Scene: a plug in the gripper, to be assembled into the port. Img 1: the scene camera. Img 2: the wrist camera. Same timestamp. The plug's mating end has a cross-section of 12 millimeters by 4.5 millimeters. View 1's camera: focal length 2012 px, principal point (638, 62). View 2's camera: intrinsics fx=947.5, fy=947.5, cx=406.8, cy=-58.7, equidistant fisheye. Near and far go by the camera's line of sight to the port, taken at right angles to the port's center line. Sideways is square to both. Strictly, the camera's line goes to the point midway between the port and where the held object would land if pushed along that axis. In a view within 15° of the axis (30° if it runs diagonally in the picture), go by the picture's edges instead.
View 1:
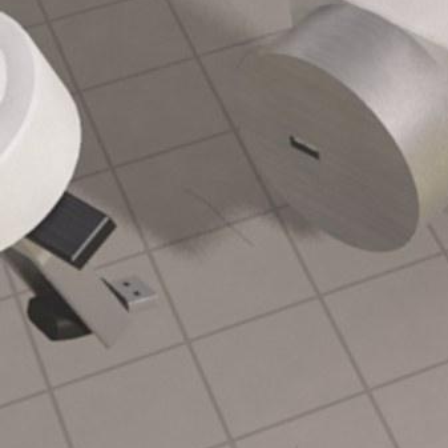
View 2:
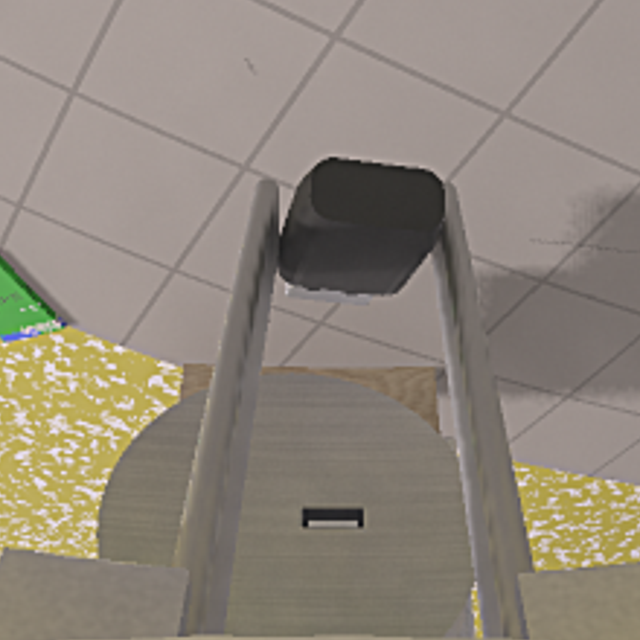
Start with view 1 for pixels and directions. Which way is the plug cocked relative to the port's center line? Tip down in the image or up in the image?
Down

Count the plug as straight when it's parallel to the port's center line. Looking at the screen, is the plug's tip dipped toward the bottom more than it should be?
Yes

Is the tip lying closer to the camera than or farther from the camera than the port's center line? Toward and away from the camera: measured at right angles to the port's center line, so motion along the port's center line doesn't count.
Farther

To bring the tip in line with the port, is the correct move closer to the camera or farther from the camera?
Closer

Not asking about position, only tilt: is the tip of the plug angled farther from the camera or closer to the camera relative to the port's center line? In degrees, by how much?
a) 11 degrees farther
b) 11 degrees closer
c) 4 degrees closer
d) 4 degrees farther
a

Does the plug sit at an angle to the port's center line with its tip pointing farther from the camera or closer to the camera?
Farther

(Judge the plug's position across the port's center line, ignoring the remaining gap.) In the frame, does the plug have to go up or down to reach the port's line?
It has to go up in the frame.

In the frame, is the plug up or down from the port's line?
It's down from the line in the frame.

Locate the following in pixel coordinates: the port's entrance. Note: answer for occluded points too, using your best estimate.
(304, 147)

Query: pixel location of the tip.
(146, 290)

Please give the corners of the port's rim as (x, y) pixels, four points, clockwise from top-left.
(289, 134), (318, 150), (319, 160), (290, 145)

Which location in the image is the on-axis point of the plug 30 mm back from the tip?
(59, 315)

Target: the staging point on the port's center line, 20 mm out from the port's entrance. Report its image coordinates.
(261, 184)

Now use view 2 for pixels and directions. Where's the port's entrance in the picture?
(332, 518)

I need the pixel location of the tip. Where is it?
(327, 287)

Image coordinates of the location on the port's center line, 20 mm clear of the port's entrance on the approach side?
(331, 472)

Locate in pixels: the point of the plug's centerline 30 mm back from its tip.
(368, 212)

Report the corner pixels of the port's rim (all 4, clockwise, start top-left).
(301, 507), (363, 507), (364, 528), (301, 528)

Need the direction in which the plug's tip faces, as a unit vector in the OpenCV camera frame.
[-0.23, 0.61, 0.76]

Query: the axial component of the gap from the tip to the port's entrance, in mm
71.0 mm

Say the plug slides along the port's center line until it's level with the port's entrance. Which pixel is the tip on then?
(333, 505)

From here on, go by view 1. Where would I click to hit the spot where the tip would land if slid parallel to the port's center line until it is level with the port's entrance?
(305, 154)
